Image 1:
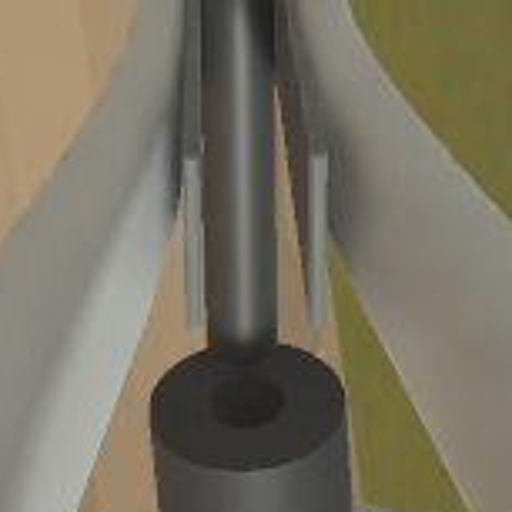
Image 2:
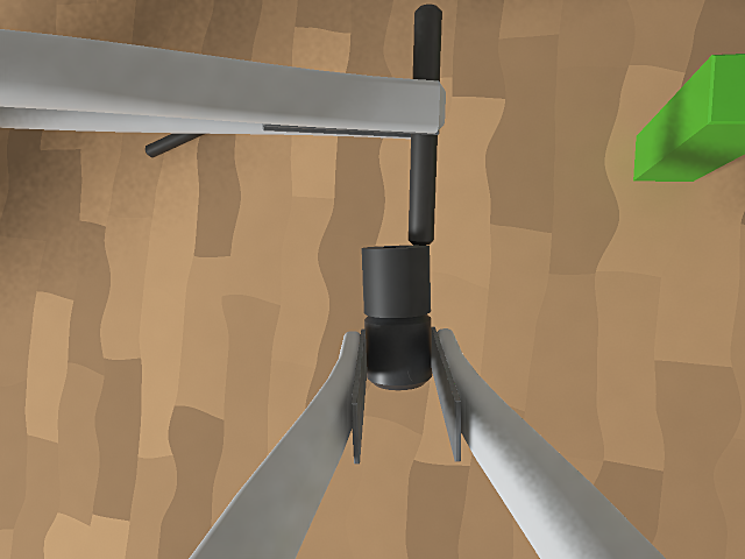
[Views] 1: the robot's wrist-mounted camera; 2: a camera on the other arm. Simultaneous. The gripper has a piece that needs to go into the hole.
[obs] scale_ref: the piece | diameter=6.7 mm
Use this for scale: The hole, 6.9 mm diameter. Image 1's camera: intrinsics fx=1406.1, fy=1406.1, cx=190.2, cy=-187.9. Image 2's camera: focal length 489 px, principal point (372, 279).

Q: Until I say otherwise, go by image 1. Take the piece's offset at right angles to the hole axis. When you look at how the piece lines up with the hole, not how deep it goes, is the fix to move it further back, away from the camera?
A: No
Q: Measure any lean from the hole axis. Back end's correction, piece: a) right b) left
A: b
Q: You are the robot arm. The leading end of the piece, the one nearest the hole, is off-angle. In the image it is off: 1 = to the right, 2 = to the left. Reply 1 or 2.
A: 2
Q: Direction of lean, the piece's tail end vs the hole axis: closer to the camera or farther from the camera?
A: farther
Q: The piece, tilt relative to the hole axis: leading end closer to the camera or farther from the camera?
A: closer
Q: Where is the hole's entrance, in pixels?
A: (246, 401)
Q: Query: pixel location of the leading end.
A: (241, 349)
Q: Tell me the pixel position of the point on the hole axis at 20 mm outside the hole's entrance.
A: (229, 198)
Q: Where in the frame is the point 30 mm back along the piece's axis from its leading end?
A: (237, 46)
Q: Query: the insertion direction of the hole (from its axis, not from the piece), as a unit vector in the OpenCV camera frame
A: [0.08, 0.96, 0.25]
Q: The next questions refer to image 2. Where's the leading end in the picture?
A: (420, 244)
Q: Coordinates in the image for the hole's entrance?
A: (395, 247)
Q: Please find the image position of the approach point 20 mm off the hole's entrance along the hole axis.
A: (393, 167)
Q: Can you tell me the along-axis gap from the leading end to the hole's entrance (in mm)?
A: 0.3 mm
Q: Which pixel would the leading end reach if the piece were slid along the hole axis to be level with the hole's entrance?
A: (420, 245)
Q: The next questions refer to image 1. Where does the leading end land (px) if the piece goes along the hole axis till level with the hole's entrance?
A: (241, 352)
